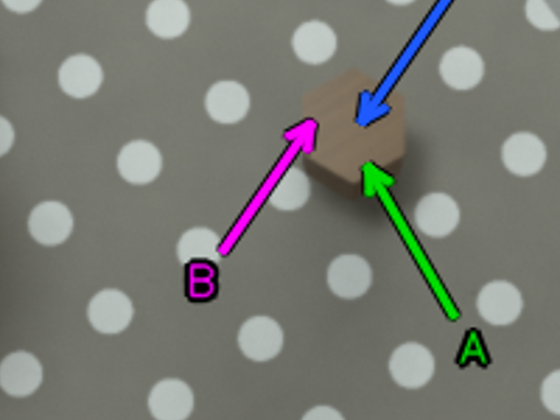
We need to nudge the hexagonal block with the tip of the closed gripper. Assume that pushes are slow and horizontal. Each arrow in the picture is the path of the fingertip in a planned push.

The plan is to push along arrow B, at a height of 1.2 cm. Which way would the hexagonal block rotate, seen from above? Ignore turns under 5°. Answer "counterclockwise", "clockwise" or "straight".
clockwise
